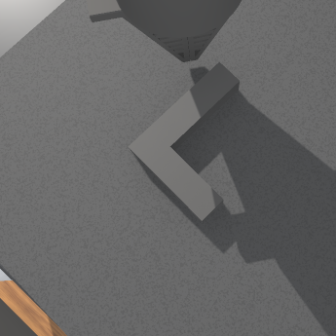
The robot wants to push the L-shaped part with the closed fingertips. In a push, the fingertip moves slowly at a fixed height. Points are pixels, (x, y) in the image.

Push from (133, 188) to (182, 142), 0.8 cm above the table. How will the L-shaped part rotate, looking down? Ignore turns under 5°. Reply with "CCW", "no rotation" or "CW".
no rotation
